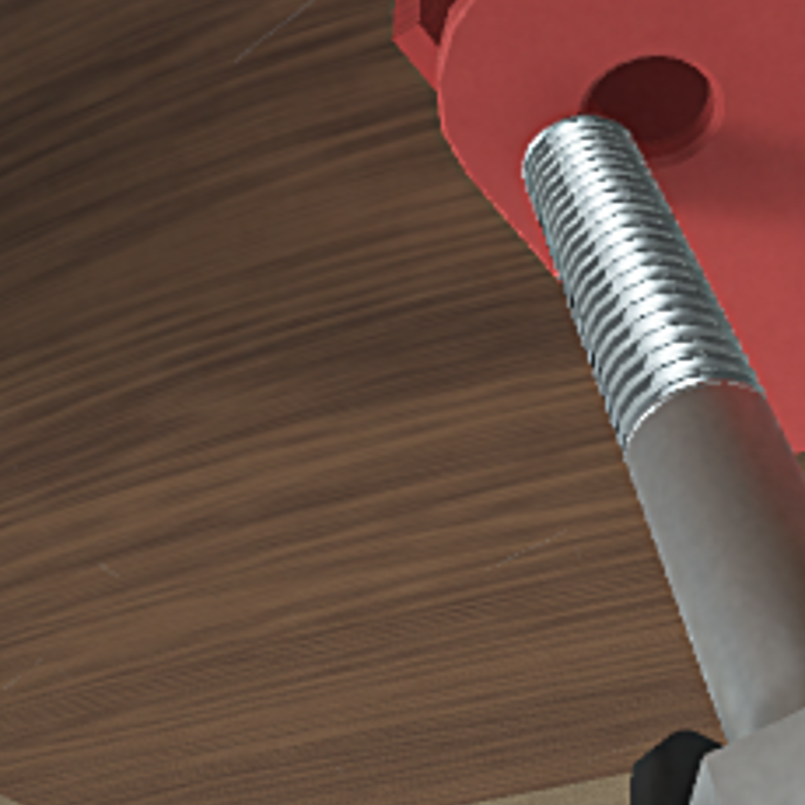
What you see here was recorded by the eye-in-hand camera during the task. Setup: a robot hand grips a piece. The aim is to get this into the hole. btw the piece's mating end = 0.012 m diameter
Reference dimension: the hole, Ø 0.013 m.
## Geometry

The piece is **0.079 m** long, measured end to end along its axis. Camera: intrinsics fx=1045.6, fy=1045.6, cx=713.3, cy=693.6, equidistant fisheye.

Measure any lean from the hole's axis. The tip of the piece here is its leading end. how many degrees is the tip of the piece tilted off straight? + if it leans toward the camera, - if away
-4.4°
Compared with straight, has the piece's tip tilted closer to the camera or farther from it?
Farther from the camera.
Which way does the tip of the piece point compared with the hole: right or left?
Left
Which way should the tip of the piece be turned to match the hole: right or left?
Right
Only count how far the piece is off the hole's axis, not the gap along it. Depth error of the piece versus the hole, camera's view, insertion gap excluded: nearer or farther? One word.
farther
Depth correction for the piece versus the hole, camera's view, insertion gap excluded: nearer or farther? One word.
nearer
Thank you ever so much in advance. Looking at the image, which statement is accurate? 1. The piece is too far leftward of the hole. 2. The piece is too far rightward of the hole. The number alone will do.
1
